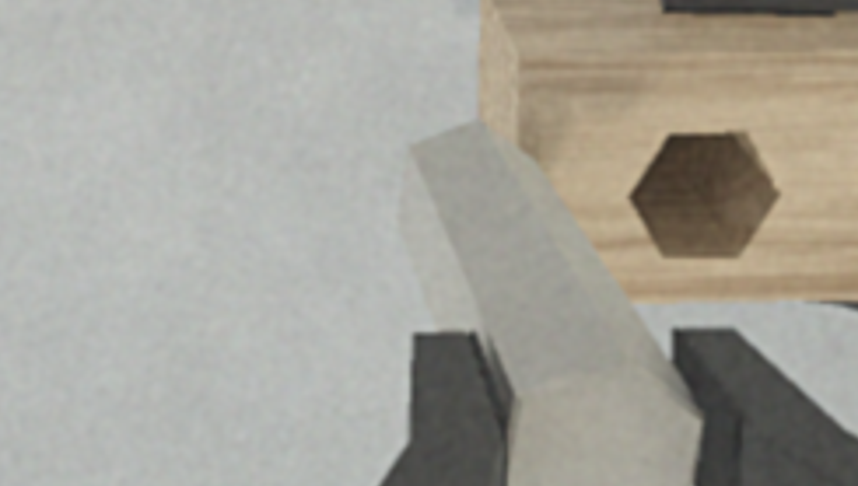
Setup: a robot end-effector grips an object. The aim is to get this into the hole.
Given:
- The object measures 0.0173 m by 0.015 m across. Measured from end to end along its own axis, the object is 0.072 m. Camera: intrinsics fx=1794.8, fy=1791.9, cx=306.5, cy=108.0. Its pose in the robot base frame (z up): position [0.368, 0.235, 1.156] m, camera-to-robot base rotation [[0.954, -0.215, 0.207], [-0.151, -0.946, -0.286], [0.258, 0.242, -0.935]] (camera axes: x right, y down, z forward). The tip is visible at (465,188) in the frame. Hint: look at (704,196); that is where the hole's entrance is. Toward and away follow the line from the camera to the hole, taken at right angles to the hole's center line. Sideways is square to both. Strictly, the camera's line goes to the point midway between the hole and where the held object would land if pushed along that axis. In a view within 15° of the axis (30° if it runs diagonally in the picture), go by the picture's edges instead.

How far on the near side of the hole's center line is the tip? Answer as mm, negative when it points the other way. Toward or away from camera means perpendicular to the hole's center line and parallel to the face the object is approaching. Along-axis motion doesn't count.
13.7
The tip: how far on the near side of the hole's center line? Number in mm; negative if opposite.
13.7
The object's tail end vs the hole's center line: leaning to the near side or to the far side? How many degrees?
1° to the near side
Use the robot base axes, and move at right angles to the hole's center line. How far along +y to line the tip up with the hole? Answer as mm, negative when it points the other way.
-5.4
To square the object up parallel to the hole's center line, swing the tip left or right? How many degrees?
3° right
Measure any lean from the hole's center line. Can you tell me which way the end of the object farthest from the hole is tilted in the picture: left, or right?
Right
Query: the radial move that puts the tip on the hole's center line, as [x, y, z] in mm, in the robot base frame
[26.5, -5.4, 6.8]
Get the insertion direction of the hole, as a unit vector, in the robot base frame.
[0.25, 0.00, -0.97]
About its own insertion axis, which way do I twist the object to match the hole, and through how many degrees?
Clockwise, through 21 degrees.
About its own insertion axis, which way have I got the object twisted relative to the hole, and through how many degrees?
Counterclockwise, through 21 degrees.
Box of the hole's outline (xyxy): [631, 131, 777, 259]
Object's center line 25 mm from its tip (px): (500,258)
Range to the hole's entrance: 21.3 cm
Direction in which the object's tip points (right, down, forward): [-0.06, -0.24, 0.97]
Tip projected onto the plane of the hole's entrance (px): (464,186)
